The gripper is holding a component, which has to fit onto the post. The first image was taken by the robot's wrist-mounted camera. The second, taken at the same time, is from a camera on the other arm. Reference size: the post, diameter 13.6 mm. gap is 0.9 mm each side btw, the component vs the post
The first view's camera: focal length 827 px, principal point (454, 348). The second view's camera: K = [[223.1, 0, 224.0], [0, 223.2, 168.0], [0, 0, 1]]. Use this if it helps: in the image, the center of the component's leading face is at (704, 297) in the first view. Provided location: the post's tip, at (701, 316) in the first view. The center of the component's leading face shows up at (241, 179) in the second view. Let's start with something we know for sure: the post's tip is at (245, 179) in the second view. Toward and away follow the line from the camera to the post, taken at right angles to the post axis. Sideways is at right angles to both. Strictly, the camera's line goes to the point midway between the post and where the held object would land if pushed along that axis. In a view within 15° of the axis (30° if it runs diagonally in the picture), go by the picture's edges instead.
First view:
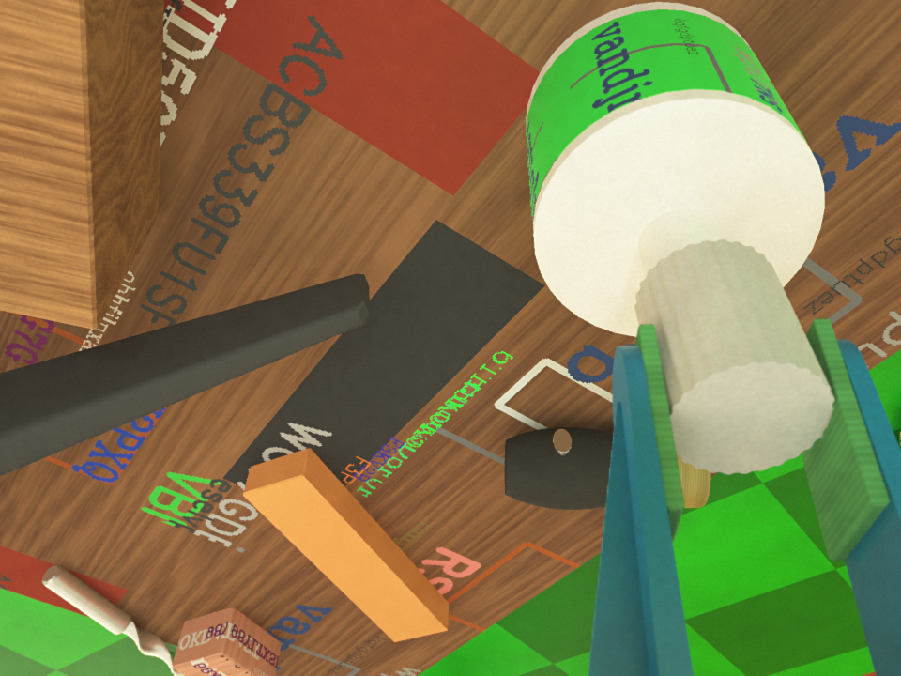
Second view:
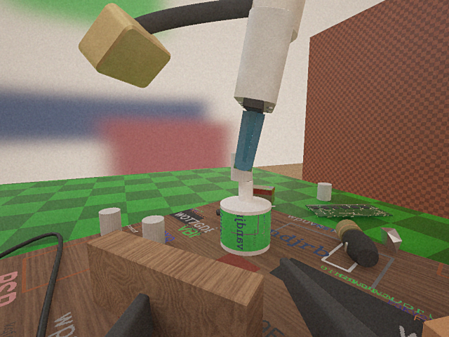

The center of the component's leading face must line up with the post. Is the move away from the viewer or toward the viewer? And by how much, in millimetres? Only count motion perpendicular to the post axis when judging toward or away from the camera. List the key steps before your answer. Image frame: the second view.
The second view: leading end at (241, 179), post at (245, 179)
The first view: leading end at (704, 297), post at (701, 316)
Let g be the gap along the axis, d the offset away from the second view's camera, and s the offset to the right in the second view
s ≈ -4.0 mm
In the second view it looks 0.4 mm out along the axis: 0.98 g + 0.21 d = 0.4
In the first view it looks 1.3 mm across the axis (right is positive): 0.97 d - 0.25 s = 1.3
Solving: g = 0.3 mm, d = 0.3 mm
So: 0.3 mm toward

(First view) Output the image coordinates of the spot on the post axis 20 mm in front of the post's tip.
(730, 413)

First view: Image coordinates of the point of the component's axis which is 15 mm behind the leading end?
(729, 367)

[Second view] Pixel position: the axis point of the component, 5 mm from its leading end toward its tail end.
(241, 174)

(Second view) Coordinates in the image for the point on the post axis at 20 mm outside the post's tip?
(246, 158)

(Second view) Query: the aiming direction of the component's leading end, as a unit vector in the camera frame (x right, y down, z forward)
[0.00, 0.99, 0.14]

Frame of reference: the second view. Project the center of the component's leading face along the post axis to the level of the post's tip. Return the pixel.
(241, 179)

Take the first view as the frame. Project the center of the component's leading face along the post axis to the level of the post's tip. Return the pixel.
(704, 295)

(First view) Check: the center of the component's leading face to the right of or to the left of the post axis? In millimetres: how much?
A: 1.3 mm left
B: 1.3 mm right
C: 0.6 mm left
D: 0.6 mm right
B

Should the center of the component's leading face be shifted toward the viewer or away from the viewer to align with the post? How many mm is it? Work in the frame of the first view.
3.8 mm away
